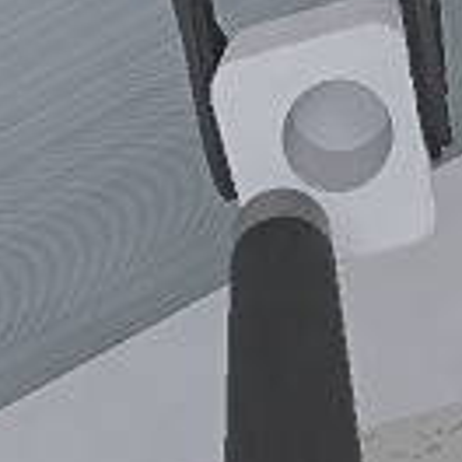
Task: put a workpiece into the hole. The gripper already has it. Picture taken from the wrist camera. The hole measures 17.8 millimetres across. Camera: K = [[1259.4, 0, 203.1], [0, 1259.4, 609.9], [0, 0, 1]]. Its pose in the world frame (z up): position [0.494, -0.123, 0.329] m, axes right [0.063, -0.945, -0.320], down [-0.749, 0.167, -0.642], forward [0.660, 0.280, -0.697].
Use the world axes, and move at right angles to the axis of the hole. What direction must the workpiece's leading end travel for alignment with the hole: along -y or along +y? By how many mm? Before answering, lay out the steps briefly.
Move right ≈ 6.8 mm, along [-0.07, -0.92, -0.39]
Move to the far side ≈ -16.8 mm, along [-0.19, 0.39, -0.90]
y: 6.8 × -0.92 + -16.8 × 0.39 = -12.8 mm
=> -y, 12.8 mm
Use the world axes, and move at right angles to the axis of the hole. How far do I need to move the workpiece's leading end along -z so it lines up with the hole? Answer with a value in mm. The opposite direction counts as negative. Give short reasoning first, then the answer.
Move right ≈ 6.8 mm, along [-0.07, -0.92, -0.39]
Move to the far side ≈ -16.8 mm, along [-0.19, 0.39, -0.90]
z: 6.8 × -0.39 + -16.8 × -0.9 = 12.5 mm
=> -12.5
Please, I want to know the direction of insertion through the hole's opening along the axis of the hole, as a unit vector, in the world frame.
[0.98, 0.01, -0.20]
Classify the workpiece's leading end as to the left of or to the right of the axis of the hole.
Left
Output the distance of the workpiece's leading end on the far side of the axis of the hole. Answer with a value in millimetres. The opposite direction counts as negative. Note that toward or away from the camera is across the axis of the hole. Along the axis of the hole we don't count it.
16.8
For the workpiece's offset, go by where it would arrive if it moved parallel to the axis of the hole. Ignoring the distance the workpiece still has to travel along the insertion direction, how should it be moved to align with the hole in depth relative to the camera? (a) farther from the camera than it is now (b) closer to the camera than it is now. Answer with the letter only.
b
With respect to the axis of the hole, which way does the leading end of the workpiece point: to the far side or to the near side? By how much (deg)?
0°
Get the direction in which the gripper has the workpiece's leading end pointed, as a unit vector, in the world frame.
[0.98, 0.09, -0.16]
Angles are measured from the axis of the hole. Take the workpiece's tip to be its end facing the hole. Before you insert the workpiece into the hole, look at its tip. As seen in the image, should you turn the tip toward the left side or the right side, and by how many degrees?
The right side, 5 degrees
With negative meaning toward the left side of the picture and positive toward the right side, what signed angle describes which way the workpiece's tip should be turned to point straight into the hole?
+5°
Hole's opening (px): [337, 137]
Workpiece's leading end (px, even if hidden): [280, 235]
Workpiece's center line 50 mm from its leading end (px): [288, 377]
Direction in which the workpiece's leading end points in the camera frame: [0.03, -0.62, 0.78]
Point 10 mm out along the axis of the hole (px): [335, 157]
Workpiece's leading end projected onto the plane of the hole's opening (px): [281, 233]
